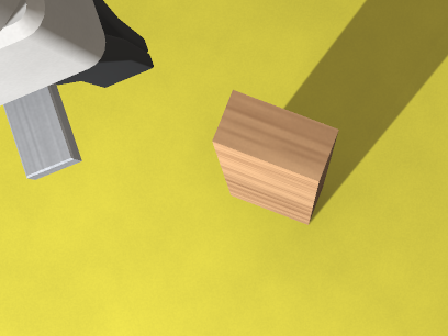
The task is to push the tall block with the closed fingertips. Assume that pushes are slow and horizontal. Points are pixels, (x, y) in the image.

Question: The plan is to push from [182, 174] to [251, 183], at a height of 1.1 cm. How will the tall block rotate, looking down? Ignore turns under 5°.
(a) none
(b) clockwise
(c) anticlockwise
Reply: a
